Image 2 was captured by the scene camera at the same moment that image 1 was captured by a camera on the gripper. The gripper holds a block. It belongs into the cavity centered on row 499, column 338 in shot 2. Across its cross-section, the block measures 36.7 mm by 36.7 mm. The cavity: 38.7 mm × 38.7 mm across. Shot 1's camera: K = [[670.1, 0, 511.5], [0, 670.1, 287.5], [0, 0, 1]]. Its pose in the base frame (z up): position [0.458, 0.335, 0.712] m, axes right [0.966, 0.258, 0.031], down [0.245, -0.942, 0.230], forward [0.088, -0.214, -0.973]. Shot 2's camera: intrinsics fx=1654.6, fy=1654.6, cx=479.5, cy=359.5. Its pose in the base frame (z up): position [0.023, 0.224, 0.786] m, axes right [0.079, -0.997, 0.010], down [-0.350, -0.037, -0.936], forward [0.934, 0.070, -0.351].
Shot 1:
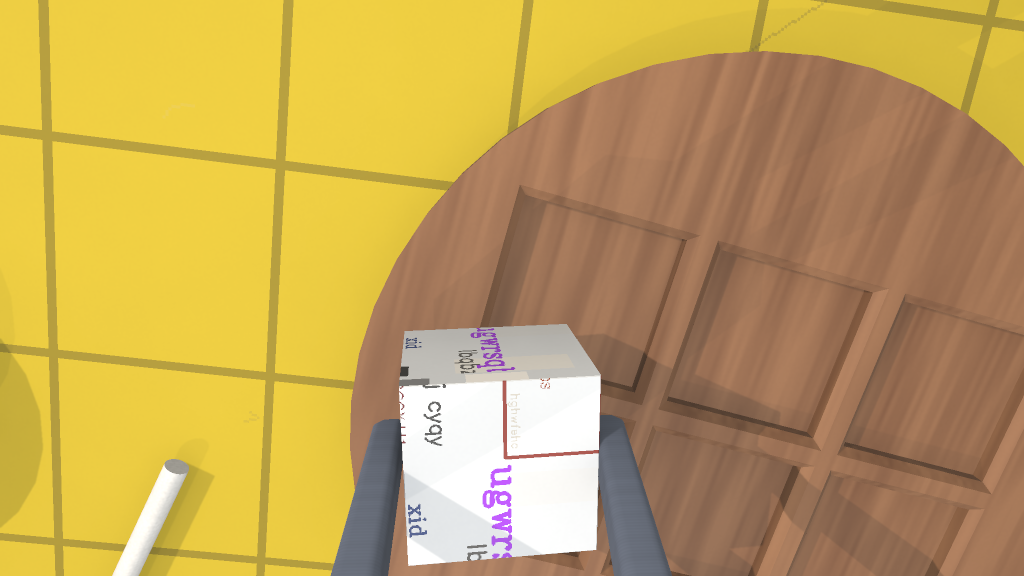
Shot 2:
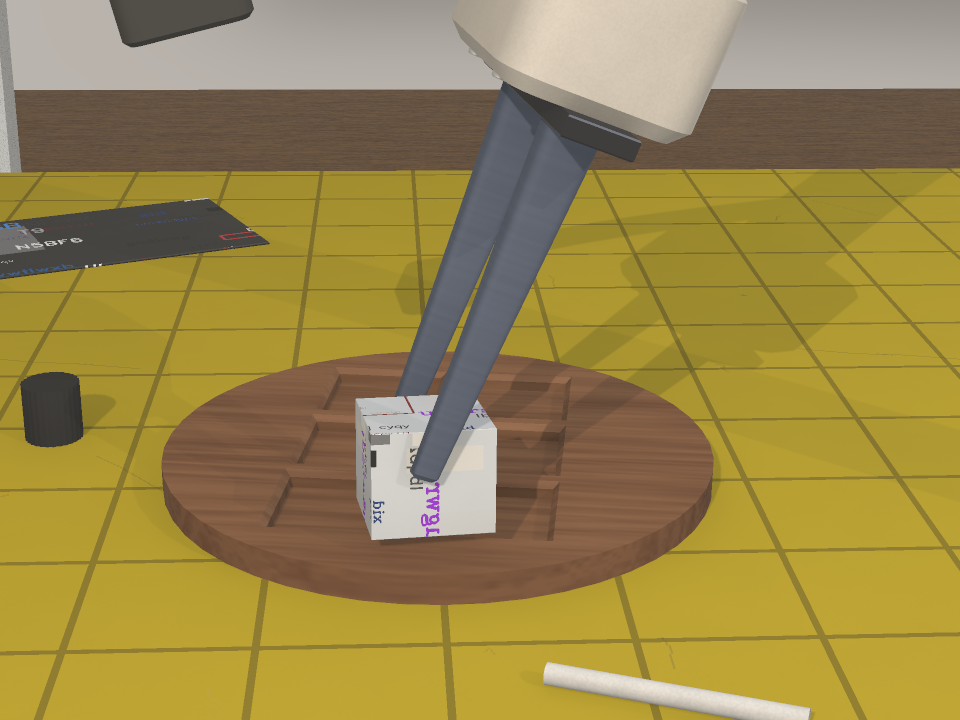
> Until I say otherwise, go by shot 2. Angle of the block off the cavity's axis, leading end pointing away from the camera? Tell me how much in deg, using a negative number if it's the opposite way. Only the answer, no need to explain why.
-5
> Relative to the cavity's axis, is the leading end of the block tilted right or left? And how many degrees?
0°
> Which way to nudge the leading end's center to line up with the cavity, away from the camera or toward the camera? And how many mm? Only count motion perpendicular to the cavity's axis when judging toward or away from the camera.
19.2 mm away
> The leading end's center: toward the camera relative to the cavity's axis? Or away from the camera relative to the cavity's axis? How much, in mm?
19.2 mm toward
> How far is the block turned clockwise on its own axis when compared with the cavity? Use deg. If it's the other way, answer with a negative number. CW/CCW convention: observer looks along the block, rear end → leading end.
-16
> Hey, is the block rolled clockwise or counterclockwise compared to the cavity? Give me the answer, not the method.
counterclockwise
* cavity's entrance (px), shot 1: (583, 299)
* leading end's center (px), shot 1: (488, 402)
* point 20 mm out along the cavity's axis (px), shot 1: (596, 323)
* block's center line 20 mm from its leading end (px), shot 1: (496, 442)
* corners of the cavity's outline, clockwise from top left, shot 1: (526, 195), (689, 241), (636, 395), (480, 355)
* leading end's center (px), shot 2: (424, 514)
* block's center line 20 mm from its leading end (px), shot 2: (424, 451)
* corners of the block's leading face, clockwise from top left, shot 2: (356, 497), (472, 491), (495, 532), (371, 540)
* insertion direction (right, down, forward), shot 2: [-0.01, 0.94, 0.35]
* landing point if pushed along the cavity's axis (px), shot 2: (424, 525)
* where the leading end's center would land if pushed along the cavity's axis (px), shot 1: (488, 396)
